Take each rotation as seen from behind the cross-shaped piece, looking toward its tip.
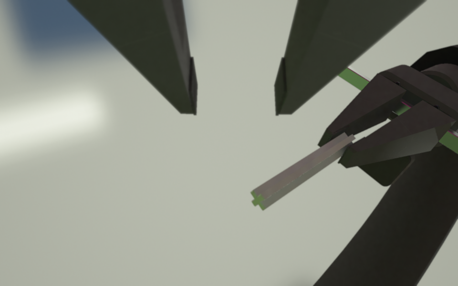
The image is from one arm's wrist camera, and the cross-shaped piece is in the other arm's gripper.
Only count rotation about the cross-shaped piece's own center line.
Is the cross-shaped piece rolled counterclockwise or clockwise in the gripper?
counterclockwise
